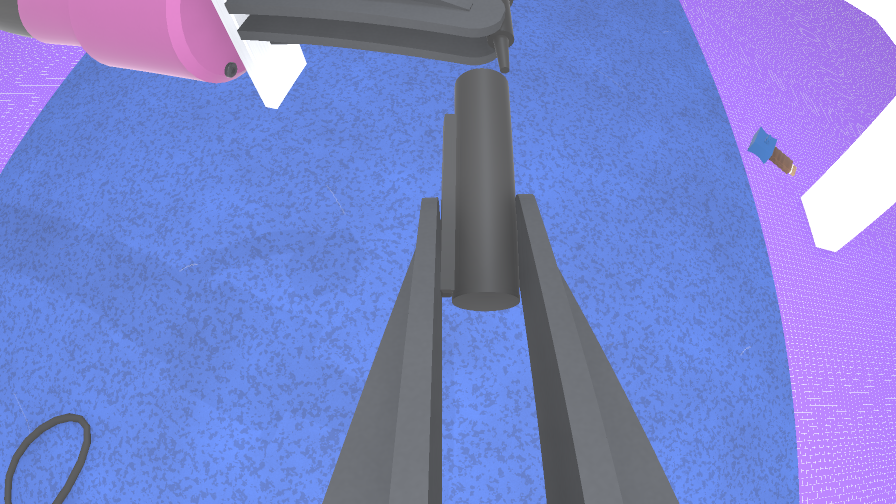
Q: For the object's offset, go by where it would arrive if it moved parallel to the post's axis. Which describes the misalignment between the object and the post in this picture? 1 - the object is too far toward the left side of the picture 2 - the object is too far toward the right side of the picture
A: 1

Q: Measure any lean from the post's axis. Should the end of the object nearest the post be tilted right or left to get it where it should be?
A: left

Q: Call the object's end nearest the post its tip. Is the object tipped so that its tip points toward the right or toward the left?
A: Its tip points toward the right.
